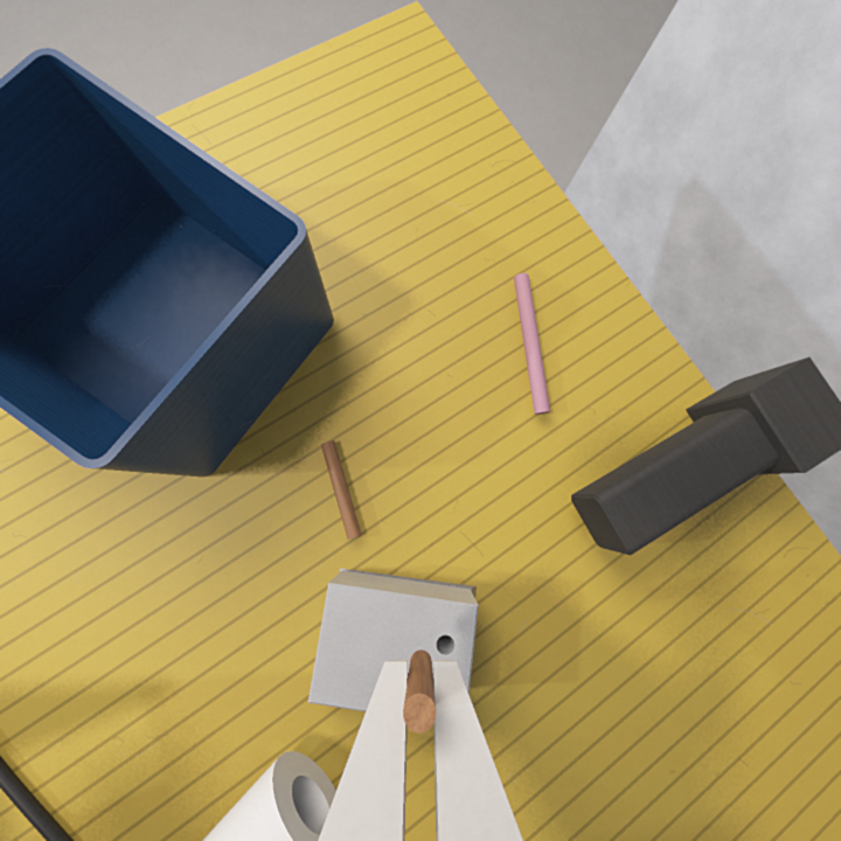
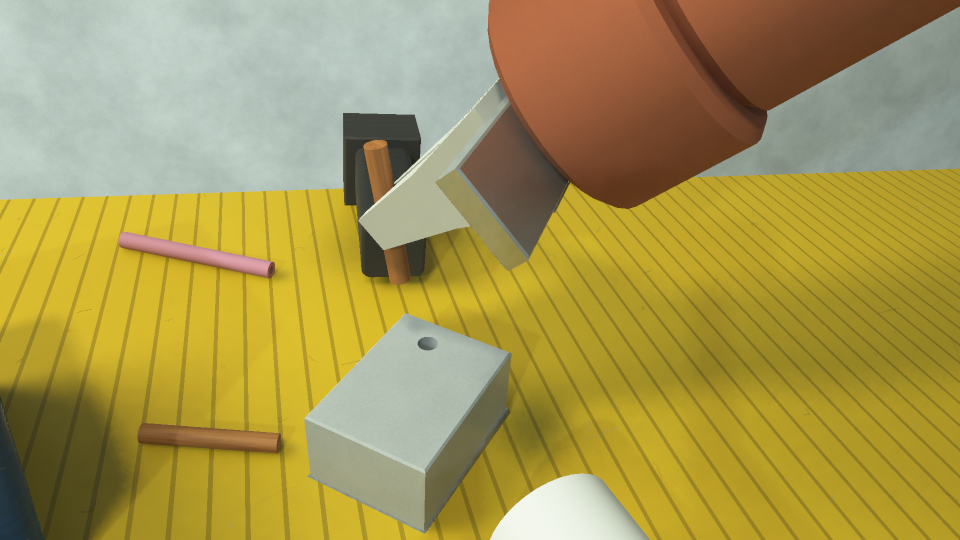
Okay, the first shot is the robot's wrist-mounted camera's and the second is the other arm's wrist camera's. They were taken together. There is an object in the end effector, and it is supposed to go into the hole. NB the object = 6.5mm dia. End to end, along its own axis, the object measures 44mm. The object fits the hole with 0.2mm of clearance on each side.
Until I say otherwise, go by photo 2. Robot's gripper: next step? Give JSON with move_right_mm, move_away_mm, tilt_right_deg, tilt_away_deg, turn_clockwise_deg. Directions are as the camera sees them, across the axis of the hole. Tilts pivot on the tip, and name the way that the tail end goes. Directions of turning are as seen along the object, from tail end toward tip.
{"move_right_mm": 8.9, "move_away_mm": 6.2, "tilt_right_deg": 9, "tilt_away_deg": -3, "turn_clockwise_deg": 0}
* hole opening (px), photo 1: (445, 644)
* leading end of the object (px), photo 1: (421, 662)
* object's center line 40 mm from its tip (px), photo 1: (419, 705)
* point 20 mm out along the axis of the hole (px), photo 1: (449, 667)
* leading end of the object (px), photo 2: (400, 278)
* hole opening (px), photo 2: (427, 343)
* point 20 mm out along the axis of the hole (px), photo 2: (428, 296)
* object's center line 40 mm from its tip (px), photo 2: (377, 159)
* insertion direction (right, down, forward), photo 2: [-0.06, 0.81, 0.59]
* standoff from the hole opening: 31.8 mm
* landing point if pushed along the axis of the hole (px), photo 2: (400, 356)
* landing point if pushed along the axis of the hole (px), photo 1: (420, 627)
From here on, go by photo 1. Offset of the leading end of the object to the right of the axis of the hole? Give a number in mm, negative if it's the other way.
-8.5
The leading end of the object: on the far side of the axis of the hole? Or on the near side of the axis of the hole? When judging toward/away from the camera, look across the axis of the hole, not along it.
near side
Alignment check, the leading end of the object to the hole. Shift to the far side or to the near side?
far side
